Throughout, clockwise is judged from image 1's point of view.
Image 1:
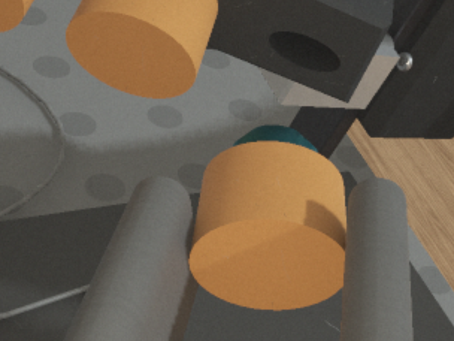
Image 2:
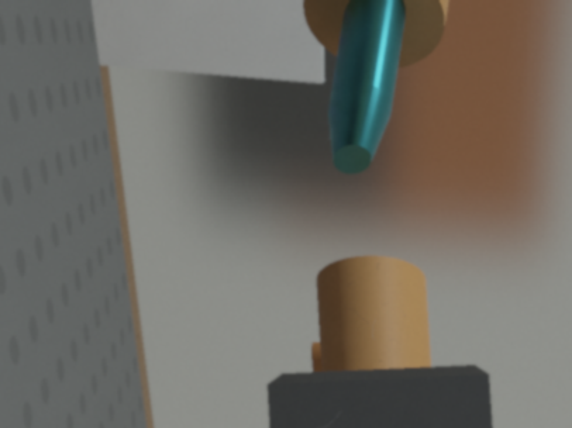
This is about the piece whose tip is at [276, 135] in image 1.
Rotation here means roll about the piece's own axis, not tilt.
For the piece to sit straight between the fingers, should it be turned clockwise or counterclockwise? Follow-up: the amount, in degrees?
counterclockwise, 8°
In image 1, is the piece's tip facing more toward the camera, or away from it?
away
